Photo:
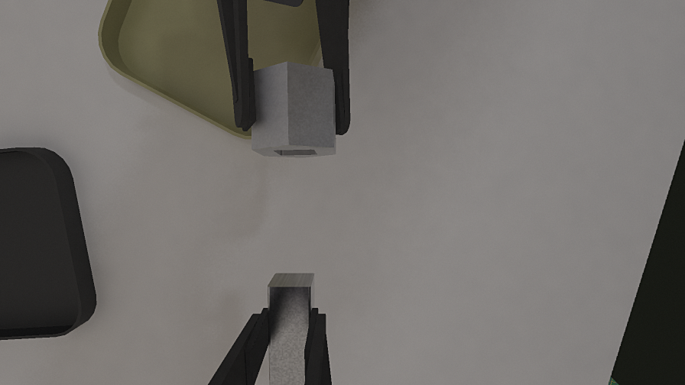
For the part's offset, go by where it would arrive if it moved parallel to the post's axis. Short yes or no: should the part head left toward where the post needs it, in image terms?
Yes

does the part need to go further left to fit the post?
yes

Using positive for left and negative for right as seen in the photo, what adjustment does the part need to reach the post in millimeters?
+1.9 mm

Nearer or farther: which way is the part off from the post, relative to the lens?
Farther

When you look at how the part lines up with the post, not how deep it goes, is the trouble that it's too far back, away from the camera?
Yes

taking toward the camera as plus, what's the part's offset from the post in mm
-14.0 mm

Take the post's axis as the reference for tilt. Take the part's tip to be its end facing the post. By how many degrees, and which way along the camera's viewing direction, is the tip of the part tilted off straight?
6.7° toward the camera
